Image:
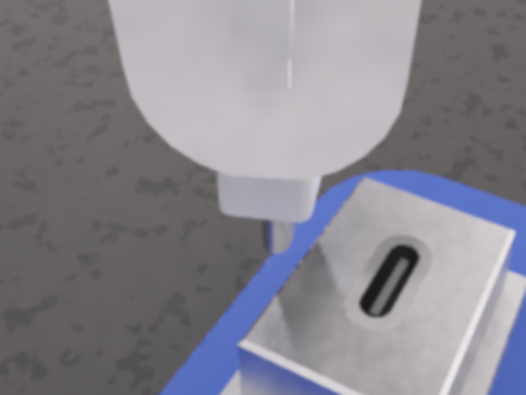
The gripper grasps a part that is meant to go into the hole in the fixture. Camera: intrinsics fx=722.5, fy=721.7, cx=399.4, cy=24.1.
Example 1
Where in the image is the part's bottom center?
(284, 221)
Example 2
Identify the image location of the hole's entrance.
(390, 279)
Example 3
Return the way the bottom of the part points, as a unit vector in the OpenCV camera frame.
[-0.07, 0.87, 0.50]
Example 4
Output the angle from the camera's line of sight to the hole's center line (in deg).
41
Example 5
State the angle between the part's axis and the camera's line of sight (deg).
45
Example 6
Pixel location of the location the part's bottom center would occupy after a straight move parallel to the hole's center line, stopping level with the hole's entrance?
(284, 227)
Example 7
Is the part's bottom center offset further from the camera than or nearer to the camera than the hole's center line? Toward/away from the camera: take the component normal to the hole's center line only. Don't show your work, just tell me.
further
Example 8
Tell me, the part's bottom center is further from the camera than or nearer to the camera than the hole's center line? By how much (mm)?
6 mm further
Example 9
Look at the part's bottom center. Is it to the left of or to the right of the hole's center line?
left
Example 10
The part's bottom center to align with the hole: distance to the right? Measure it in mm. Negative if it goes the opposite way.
10
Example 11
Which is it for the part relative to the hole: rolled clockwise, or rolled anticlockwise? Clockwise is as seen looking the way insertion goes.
anticlockwise
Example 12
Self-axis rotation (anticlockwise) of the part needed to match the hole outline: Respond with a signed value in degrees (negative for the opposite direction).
-20
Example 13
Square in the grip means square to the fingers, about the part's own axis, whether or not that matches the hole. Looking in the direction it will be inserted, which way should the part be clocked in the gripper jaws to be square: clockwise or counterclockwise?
Counterclockwise
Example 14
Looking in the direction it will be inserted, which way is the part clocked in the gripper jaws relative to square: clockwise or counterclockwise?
Clockwise
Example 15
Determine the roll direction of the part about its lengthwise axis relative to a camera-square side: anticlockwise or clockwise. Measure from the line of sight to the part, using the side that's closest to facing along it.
clockwise
